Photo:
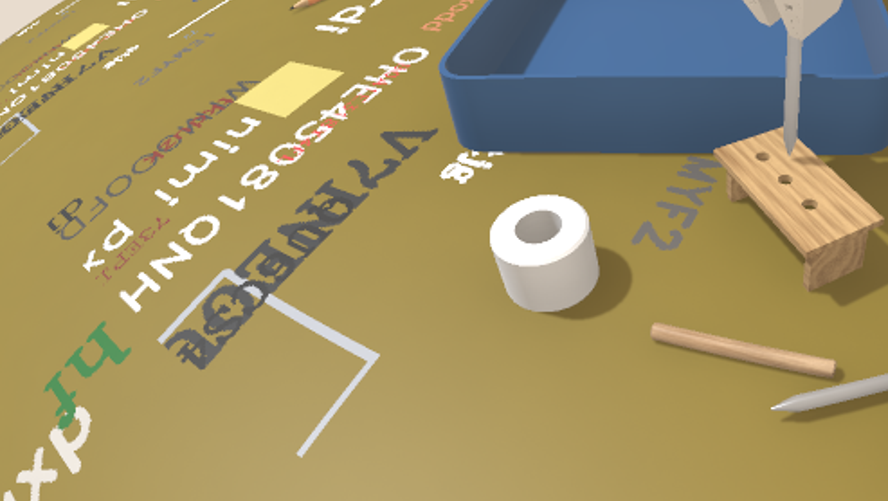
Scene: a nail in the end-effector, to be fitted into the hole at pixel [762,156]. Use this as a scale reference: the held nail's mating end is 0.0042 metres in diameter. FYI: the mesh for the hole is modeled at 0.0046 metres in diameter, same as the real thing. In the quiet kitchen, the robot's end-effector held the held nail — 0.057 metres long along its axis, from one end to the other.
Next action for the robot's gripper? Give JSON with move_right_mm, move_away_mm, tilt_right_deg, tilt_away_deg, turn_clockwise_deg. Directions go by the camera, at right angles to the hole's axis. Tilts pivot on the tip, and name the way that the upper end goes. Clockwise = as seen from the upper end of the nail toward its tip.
{"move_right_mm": -8.2, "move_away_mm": 0.9, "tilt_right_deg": 0, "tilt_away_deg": 0, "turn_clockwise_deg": 0}
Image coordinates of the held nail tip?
x=789, y=155
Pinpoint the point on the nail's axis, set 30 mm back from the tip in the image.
x=793, y=70
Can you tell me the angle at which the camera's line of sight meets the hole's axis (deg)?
53 degrees
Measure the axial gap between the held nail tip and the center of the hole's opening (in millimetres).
1.4 mm
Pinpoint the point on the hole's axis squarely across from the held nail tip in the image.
x=762, y=152
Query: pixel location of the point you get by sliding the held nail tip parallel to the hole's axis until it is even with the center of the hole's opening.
x=789, y=159
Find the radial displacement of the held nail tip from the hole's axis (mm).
8.2 mm
